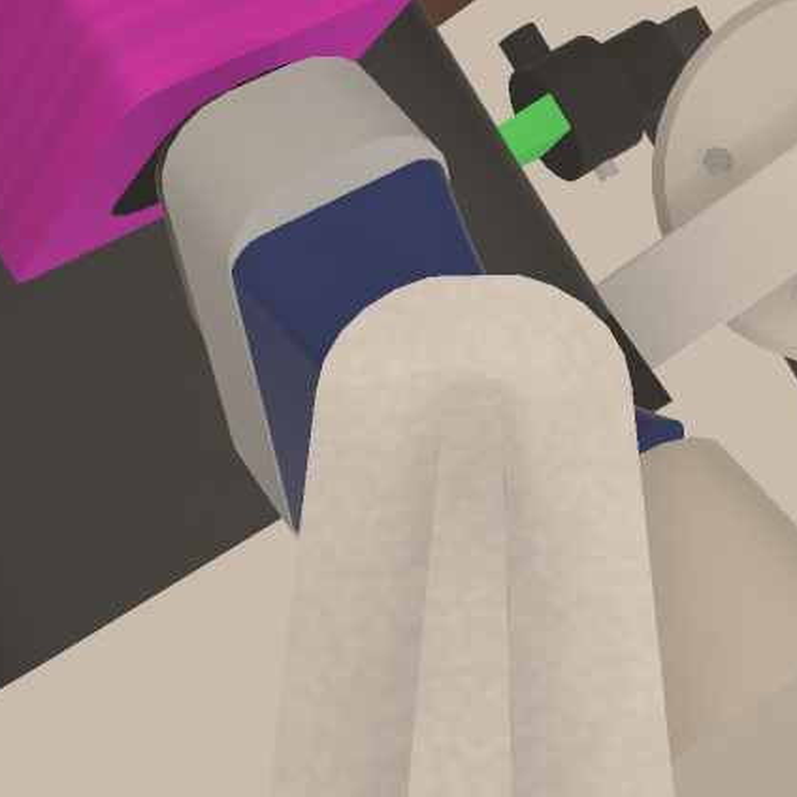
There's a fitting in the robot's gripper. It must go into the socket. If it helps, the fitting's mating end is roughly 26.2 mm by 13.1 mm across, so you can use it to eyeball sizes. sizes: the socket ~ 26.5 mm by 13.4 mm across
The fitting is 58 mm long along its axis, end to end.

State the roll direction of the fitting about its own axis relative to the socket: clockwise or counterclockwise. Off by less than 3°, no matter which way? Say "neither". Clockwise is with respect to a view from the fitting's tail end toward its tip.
counterclockwise
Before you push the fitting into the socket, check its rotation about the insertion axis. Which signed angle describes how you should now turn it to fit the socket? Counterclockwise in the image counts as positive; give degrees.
-12.9°
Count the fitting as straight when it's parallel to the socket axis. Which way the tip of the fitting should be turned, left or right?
It should be turned to the right.
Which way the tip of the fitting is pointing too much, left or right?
It points too much to the left.
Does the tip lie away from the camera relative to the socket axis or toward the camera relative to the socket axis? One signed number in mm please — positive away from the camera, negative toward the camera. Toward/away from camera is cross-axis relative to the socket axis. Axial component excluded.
-3.4
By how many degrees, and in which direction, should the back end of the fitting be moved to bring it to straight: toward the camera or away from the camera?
33.3°, away from the camera
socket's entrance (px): (207, 143)
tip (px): (245, 214)
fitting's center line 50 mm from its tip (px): (636, 712)
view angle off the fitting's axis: 48.4°
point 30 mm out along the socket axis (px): (404, 465)
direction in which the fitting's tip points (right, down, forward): [-0.55, -0.63, 0.55]
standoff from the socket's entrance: 7.0 mm
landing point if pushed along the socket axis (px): (198, 137)
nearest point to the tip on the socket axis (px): (253, 217)
